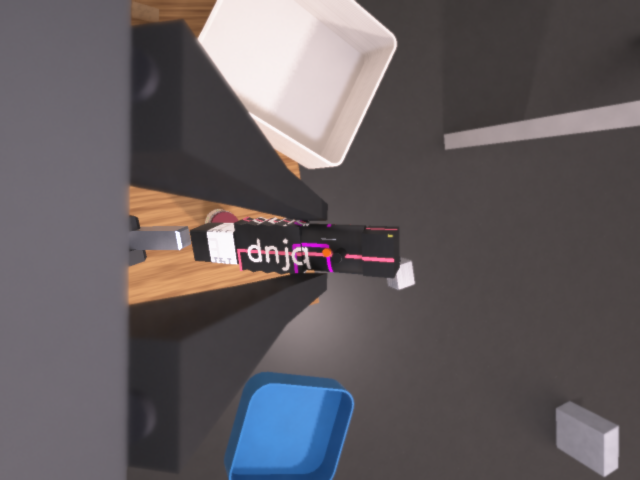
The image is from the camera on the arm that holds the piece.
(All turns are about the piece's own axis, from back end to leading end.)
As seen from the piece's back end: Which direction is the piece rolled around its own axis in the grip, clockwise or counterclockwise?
Counterclockwise
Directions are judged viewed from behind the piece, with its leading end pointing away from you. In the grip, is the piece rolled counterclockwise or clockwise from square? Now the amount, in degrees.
Counterclockwise, 18°
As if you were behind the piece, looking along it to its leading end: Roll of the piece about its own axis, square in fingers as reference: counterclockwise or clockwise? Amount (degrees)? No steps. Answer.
Counterclockwise, 18°
